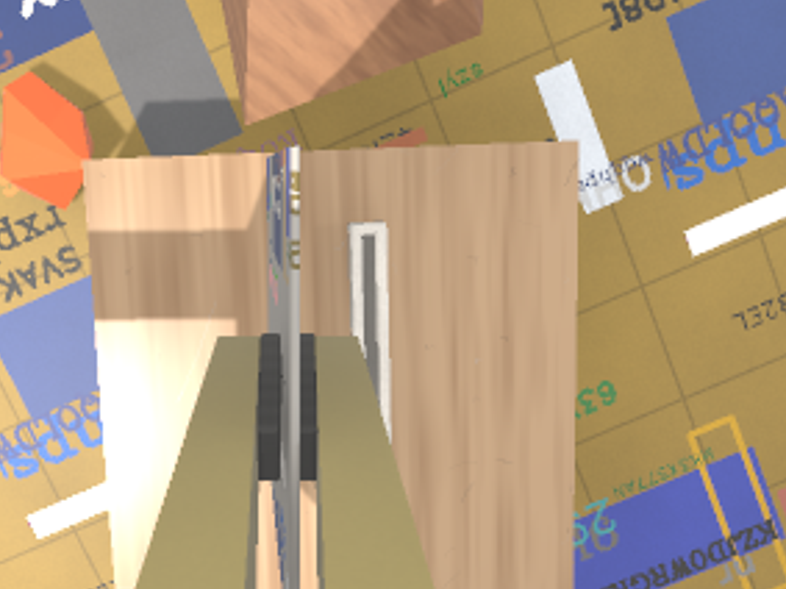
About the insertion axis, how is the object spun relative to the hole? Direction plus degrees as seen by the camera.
CW 2.2°

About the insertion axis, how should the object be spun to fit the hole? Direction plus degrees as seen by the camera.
CCW 2.2°

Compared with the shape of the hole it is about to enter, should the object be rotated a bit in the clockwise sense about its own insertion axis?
No

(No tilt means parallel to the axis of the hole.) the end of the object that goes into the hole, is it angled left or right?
left

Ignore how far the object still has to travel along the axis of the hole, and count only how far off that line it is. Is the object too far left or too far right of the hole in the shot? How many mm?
Left, 18.8 mm

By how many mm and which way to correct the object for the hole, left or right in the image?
18.8 mm right

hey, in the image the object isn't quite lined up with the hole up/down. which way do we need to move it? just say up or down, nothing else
down

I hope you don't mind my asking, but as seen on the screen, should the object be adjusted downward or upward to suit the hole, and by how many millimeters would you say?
Downward, 14.4 mm

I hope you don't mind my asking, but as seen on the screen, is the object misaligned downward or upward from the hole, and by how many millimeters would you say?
Upward, 14.4 mm
